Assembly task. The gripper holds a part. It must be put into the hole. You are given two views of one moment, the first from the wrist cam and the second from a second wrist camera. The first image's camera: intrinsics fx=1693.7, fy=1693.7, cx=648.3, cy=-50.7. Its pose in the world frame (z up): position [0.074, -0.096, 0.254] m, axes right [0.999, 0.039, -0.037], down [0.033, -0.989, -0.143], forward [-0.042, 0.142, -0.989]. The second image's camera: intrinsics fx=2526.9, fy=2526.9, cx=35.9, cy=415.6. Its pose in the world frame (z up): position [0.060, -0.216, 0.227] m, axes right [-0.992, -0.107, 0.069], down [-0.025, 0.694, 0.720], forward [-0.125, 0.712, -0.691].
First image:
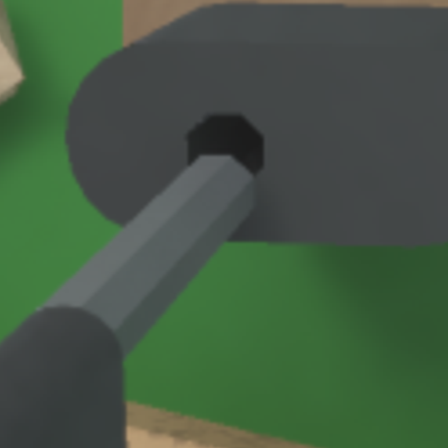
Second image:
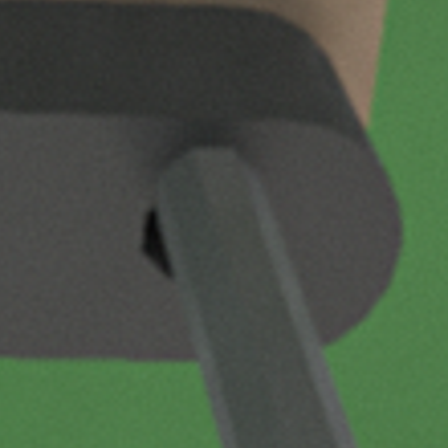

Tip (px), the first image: (217, 191)
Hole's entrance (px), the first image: (225, 150)
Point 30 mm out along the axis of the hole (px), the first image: (117, 243)
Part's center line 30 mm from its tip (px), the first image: (115, 298)
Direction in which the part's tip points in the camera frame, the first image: [0.02, -0.15, 0.99]
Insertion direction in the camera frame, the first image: [0.04, -0.13, 0.99]
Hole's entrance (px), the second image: (193, 233)
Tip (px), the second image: (208, 194)
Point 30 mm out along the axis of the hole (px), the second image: (261, 440)
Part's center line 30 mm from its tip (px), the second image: (271, 392)
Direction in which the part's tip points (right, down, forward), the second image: [-0.07, -0.49, 0.87]
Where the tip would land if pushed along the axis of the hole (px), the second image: (205, 187)
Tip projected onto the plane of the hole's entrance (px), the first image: (220, 188)

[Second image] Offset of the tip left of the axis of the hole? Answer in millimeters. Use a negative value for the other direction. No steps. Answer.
-1.9

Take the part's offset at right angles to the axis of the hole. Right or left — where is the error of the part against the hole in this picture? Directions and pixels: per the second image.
Right

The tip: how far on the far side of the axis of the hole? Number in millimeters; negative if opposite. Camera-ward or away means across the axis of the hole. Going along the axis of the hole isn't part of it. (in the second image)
-3.3

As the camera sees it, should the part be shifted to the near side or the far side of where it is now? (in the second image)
the far side
